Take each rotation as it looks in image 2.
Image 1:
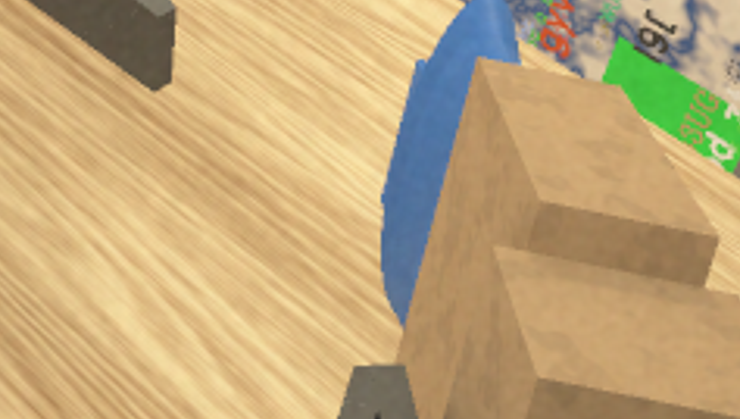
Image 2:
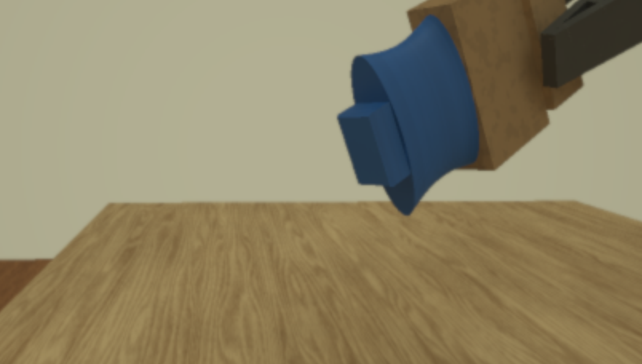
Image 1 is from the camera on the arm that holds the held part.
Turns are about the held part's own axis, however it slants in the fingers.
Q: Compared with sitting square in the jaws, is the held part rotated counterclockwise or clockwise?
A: Counterclockwise
